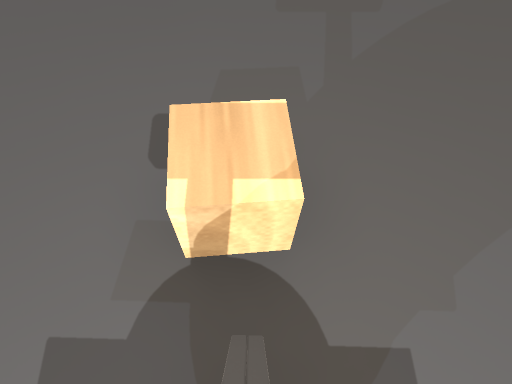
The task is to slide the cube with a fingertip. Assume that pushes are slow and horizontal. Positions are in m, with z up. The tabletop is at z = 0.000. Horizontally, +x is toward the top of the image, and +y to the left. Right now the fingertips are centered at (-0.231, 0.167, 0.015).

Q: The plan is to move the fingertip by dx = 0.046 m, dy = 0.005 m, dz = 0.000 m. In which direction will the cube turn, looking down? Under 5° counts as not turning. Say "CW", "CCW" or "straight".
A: straight
